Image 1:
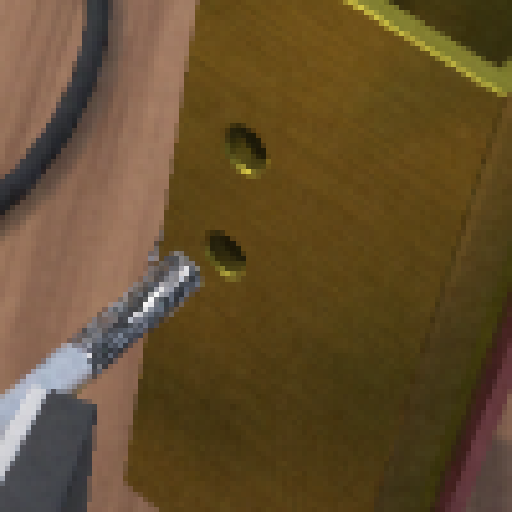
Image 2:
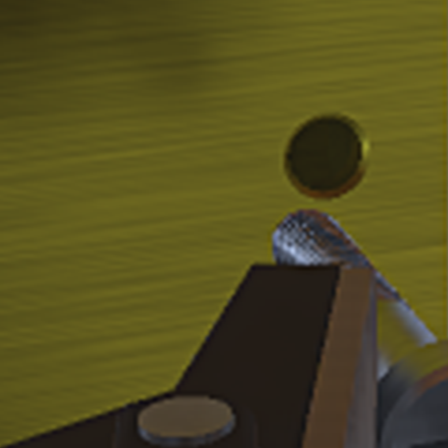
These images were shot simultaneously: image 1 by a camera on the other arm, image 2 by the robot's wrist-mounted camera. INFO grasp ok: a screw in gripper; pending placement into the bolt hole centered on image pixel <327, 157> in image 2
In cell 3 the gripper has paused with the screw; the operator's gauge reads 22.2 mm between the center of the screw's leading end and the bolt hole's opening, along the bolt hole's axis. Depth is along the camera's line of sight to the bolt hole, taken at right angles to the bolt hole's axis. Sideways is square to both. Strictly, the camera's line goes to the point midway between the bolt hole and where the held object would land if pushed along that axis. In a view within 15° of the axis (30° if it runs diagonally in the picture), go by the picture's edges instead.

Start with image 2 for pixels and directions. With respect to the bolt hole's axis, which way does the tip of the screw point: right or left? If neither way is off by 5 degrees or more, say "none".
none
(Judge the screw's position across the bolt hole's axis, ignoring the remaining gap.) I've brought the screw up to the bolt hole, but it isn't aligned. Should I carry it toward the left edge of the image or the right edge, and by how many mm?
The right edge, 8 mm
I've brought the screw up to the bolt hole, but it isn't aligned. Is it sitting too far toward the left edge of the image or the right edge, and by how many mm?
The left edge, 8 mm
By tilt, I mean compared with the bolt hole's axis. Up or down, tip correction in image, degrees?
Up 2°
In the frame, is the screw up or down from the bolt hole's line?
It's up from the line in the frame.
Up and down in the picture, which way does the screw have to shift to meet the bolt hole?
Down
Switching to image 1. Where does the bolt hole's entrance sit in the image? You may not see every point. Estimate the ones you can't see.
[244, 150]
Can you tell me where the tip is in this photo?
[185, 270]
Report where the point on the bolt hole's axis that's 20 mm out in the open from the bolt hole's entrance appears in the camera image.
[150, 222]
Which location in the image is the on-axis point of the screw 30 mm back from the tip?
[26, 406]
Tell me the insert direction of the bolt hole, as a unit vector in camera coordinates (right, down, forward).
[0.64, -0.47, 0.61]
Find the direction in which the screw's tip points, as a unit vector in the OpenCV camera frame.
[0.64, -0.50, 0.59]
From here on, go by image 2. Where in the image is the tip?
[305, 241]
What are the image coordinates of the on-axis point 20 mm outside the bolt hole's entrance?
[394, 232]
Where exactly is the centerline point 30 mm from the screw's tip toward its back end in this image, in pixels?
[420, 386]
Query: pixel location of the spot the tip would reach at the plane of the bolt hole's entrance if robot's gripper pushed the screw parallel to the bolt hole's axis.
[238, 155]
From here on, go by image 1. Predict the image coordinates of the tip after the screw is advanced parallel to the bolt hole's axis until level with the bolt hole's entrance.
[289, 187]
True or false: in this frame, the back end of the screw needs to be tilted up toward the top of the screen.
True
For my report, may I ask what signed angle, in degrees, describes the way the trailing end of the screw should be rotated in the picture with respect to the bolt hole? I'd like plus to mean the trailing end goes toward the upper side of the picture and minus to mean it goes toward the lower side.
+2°
